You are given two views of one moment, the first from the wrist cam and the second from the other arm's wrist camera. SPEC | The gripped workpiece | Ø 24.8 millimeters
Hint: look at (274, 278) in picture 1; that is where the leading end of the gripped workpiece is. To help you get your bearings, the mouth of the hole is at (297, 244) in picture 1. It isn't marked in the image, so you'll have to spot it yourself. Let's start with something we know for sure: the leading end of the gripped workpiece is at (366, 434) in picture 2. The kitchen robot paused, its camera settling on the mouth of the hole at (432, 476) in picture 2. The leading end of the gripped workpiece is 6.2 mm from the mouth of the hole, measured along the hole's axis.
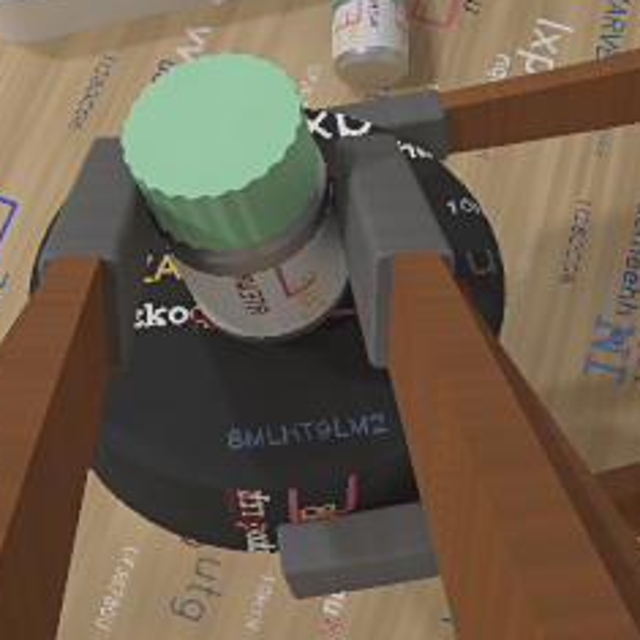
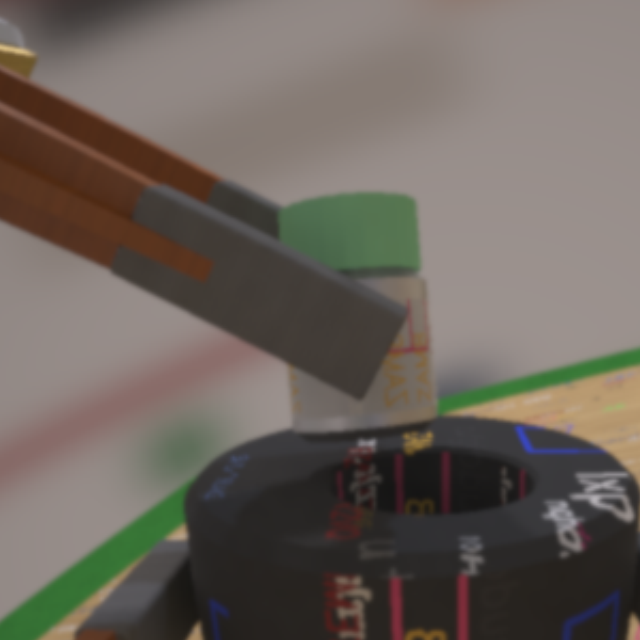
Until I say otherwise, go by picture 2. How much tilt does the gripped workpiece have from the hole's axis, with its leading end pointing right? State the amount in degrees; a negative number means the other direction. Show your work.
Leading end at (366, 434)
30 mm back along its center line: (351, 259)
If it were straight, that would be at (362, 257)
The difference has a component of 13.4 px left
At about 6.01 px/mm, that's 13.4 / 6.01 = 2.2 mm
Its tail end leans asin(2.2 / 30) = 4° that way, so its leading end points right
So: +4
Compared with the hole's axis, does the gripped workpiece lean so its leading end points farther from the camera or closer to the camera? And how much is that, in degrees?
Closer, 10°
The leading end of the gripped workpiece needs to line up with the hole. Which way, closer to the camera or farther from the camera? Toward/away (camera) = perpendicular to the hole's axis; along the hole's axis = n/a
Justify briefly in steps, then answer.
Picture 2: leading end at (366, 434), hole at (432, 476)
Picture 1: leading end at (274, 278), hole at (297, 244)
Let g be the gap along the axis, d the offset away from picture 2's camera, and s the offset to the right in picture 2
s ≈ -11.0 mm
In picture 2 it looks 7.2 mm out along the axis: 0.95 g + 0.31 d + 0.01 s = 7.2
In picture 1 it looks -3.7 mm across the axis (right is positive): -1.0 d - 0.1 s = -3.7
Solving: g = 6.1 mm, d = 4.8 mm
So: Closer
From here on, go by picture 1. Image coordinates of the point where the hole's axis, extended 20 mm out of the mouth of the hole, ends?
(293, 163)
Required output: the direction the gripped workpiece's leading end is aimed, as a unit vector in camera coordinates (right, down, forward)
[0.18, 0.67, 0.72]
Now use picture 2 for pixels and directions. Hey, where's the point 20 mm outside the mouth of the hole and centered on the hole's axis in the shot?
(431, 358)
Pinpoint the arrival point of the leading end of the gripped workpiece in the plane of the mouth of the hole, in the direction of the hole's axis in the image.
(367, 468)
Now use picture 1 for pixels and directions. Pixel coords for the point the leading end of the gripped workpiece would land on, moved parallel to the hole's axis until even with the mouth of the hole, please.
(276, 300)
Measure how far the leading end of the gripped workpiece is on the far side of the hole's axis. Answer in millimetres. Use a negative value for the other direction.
-11.3
